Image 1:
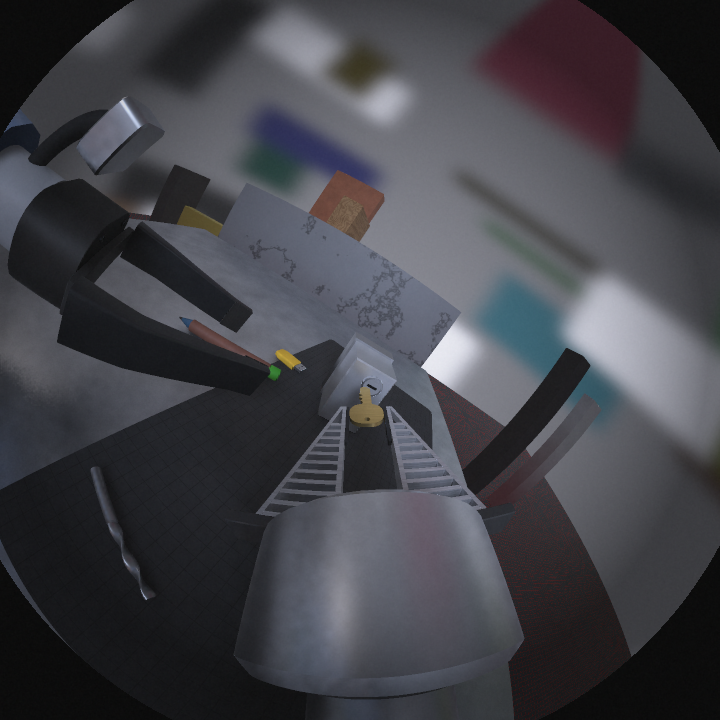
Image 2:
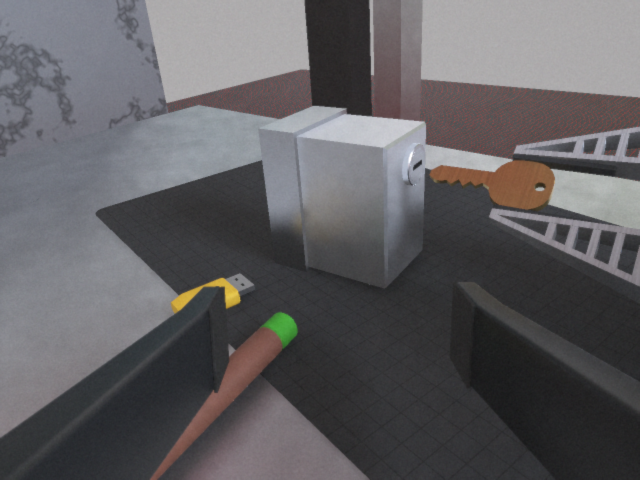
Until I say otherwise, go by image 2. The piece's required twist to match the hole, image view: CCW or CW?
CW
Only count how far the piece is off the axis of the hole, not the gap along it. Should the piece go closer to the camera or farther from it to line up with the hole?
Farther
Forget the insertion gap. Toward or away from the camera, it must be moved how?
Away from the camera
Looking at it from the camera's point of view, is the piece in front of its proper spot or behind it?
front
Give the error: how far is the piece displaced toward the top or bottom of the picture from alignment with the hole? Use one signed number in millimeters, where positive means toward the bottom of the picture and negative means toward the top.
+2.8 mm
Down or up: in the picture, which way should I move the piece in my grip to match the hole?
up
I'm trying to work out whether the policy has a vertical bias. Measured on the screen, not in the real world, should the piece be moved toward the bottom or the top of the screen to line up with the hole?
Top
